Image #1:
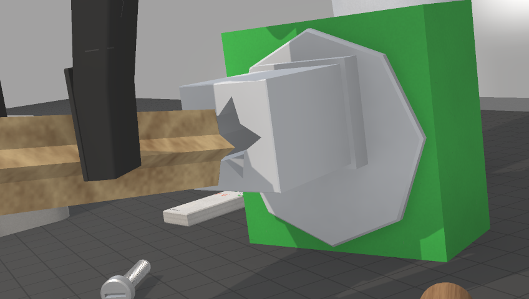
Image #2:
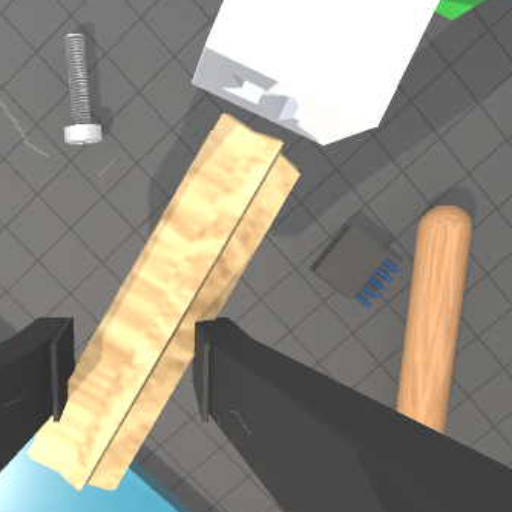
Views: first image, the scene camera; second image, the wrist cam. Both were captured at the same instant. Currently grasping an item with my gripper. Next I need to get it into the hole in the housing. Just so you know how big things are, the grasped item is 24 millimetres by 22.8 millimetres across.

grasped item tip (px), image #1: [210, 147]
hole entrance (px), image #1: [227, 138]
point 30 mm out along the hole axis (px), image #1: [161, 157]
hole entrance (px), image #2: [272, 103]
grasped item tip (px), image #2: [256, 142]
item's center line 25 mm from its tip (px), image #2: [201, 236]
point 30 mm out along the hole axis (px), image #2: [216, 227]
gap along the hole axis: 8.9 mm
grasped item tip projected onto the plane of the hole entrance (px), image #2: [273, 104]
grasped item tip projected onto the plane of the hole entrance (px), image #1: [228, 141]
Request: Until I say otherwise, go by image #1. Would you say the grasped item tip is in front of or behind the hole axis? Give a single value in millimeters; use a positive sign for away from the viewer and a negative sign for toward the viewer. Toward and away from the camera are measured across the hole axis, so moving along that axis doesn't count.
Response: -0.1
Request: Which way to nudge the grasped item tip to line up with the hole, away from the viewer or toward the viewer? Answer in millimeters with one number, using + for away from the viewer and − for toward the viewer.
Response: +0.1
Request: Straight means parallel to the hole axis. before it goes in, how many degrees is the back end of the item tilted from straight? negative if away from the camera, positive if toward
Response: -5°
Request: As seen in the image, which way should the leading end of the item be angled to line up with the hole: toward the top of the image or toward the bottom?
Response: top
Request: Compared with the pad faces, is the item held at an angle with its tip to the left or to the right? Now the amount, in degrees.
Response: right, 30°
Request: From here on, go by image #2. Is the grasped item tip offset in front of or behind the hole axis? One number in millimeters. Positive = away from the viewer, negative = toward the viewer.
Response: +1.2
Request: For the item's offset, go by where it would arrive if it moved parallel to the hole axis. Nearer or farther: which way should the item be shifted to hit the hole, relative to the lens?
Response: Nearer
